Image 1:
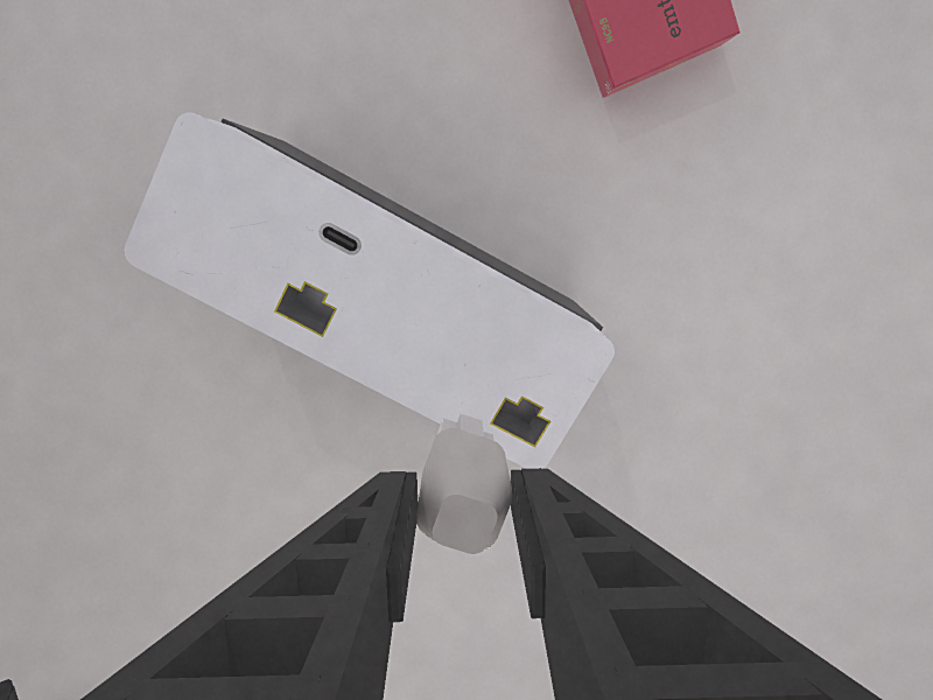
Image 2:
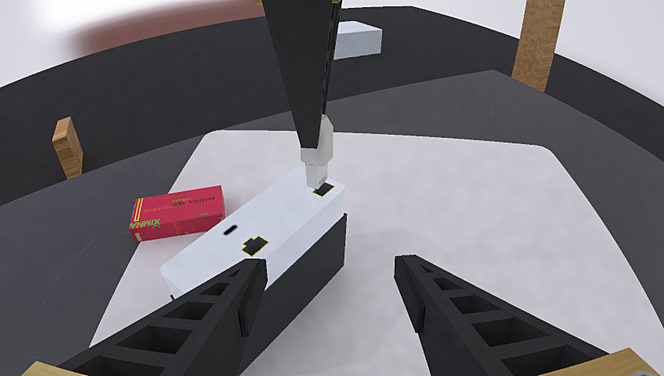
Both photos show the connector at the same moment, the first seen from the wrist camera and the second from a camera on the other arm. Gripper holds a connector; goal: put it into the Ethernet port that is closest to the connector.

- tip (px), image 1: (462, 439)
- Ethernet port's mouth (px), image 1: (520, 422)
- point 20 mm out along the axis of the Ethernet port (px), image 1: (527, 454)
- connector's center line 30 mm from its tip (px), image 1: (464, 501)
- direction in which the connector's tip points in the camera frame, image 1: [-0.01, -0.21, 0.98]
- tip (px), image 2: (317, 182)
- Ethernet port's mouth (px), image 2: (323, 189)
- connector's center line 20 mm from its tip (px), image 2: (316, 150)
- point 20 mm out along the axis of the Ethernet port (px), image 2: (323, 160)
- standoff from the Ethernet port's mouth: 15.0 mm
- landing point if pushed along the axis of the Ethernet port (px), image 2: (317, 203)
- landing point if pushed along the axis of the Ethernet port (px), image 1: (464, 416)

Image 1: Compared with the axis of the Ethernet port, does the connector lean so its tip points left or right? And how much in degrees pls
left, 1 degree

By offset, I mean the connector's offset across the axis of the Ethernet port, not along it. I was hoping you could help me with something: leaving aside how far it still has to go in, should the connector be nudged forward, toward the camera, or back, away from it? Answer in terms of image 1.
back

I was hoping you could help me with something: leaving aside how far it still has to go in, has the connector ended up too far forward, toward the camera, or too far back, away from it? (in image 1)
forward

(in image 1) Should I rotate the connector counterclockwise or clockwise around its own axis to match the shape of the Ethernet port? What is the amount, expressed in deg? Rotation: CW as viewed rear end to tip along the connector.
clockwise, 9 degrees

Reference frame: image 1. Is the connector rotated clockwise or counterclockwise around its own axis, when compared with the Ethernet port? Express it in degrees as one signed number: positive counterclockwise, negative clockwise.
9

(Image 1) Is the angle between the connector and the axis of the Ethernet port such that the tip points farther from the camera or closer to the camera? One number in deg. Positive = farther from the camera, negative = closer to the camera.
1

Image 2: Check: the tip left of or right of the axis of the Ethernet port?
left

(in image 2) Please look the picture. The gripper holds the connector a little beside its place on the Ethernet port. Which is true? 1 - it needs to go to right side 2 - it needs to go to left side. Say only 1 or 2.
1
